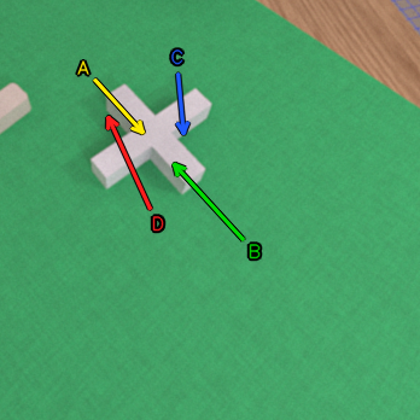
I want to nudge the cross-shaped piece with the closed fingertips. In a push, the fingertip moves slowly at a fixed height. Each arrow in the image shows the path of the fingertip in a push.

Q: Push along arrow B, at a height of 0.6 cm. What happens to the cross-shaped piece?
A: It slides along with almost no turn.
